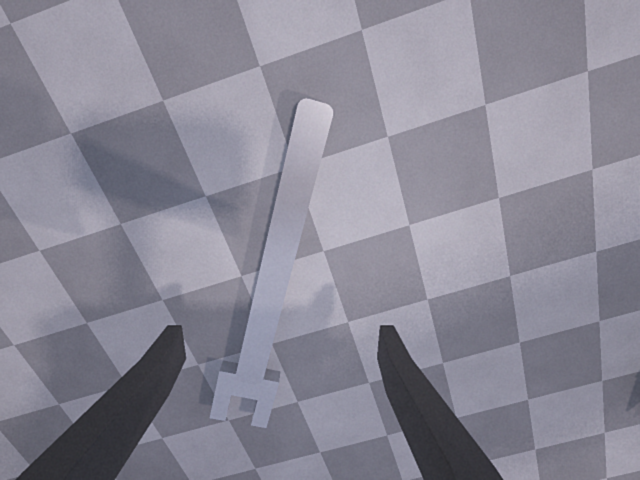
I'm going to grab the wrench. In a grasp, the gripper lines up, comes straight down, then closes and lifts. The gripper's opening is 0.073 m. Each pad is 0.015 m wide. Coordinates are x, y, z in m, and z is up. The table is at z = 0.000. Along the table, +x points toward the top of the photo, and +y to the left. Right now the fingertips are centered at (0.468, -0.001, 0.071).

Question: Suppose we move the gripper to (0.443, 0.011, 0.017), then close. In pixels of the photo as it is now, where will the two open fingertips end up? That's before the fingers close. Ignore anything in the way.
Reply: (199, 318) and (336, 318)

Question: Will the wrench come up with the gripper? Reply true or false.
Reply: false

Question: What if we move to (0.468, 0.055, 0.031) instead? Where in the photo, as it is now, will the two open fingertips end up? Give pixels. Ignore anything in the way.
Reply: (92, 291) and (248, 292)

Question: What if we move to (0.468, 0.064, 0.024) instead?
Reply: (80, 285) and (231, 285)

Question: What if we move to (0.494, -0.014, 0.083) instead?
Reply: (204, 296) and (430, 296)

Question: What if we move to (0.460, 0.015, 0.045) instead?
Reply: (168, 323) and (331, 323)

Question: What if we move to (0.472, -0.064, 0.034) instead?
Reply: (343, 284) and (497, 285)

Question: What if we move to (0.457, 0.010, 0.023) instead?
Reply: (195, 301) and (339, 301)

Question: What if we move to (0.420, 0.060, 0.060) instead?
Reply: (67, 417) and (232, 416)
